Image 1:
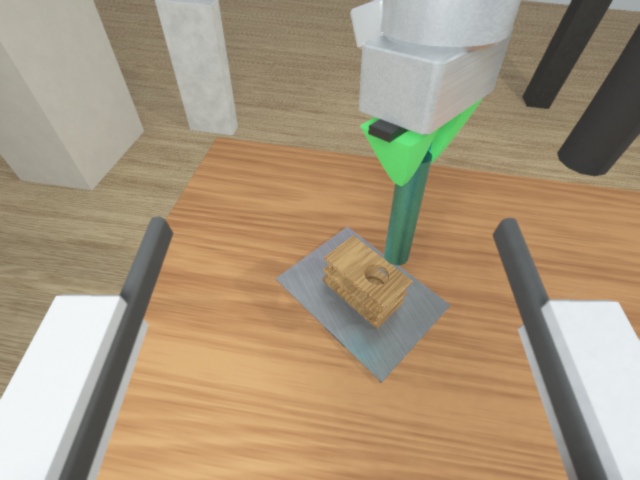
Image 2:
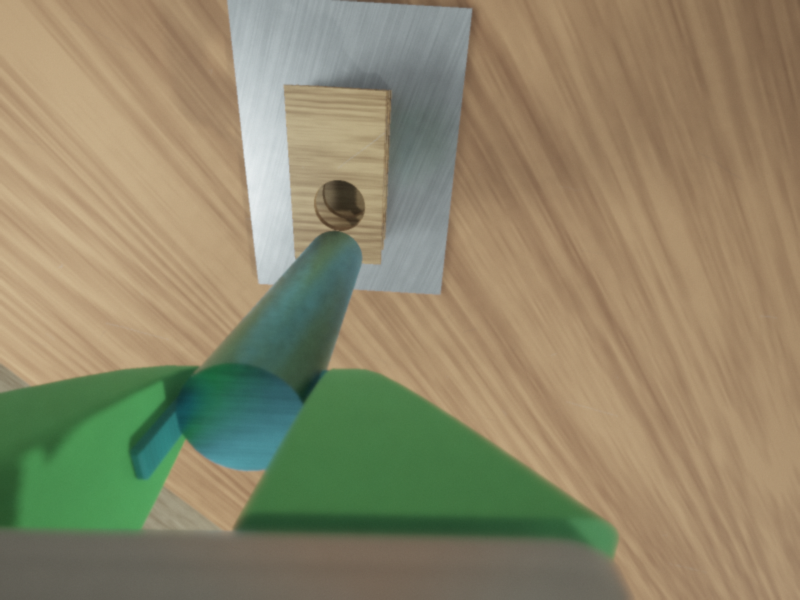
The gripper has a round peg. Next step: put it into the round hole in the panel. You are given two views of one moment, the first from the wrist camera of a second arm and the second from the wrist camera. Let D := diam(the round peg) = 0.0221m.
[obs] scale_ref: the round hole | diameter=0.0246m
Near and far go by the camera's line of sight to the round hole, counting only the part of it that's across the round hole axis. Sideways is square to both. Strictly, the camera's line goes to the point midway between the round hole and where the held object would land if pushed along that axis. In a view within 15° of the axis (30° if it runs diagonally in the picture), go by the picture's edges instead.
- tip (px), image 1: (396, 256)
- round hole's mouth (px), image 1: (376, 274)
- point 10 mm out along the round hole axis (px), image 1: (378, 268)
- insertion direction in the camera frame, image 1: [-0.04, 0.65, 0.76]
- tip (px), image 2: (335, 257)
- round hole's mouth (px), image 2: (339, 206)
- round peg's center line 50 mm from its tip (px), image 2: (308, 303)
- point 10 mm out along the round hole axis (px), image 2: (336, 211)
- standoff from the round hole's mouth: 37 mm
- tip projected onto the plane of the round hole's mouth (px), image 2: (348, 229)
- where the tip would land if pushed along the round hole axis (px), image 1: (388, 279)
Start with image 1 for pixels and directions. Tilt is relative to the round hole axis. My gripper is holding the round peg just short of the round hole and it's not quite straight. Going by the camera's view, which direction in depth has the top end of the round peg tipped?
Away from the camera
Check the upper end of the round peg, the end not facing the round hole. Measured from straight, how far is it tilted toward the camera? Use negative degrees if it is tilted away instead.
-3°
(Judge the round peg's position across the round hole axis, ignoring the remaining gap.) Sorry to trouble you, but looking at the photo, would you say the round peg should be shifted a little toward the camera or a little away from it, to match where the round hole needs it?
away
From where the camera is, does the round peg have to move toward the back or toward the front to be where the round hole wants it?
back
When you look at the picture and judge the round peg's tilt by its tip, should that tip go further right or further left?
The tip should go further left.
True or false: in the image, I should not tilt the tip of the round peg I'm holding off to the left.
False
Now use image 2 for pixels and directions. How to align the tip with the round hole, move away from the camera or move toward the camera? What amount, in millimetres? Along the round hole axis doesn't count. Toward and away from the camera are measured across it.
toward, 8 mm
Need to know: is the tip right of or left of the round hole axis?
right
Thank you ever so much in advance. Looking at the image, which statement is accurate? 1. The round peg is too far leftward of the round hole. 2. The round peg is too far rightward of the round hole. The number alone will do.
2
